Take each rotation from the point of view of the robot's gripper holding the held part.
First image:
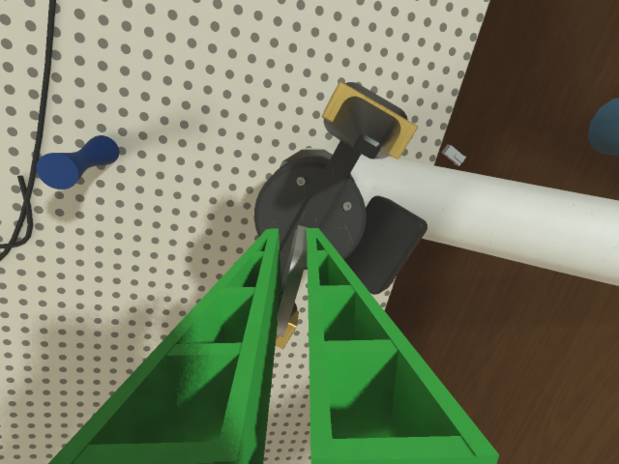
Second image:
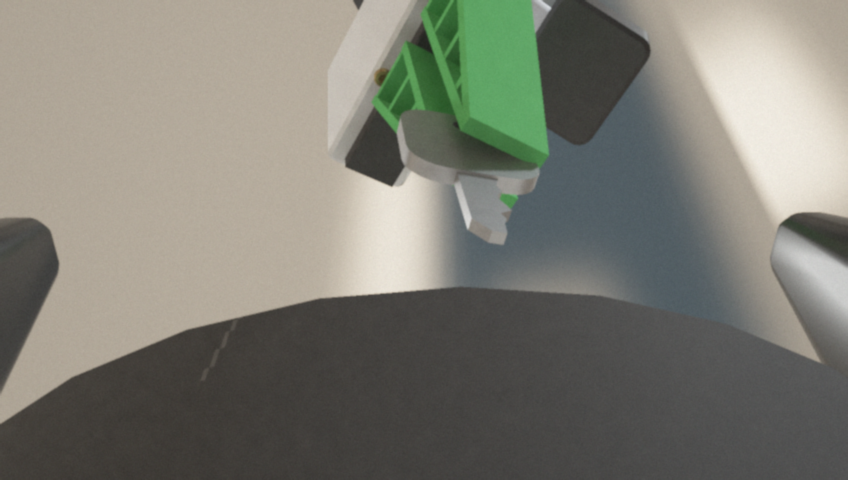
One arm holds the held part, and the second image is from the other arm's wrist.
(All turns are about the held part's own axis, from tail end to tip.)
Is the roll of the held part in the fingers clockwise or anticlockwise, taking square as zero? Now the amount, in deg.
Clockwise, 16 deg

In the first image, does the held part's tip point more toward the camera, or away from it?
Away

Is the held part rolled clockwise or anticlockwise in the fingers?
Clockwise
